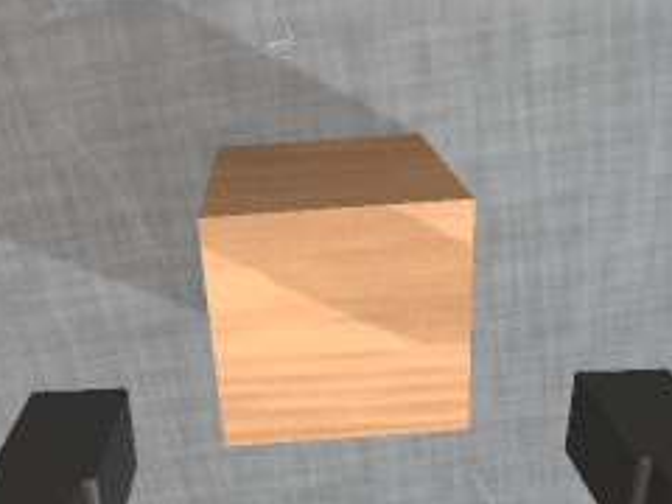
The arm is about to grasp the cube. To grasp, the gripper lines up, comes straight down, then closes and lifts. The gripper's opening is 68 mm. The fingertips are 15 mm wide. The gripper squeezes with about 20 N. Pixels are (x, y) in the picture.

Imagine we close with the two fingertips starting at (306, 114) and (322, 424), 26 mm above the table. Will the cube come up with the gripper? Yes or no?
Yes
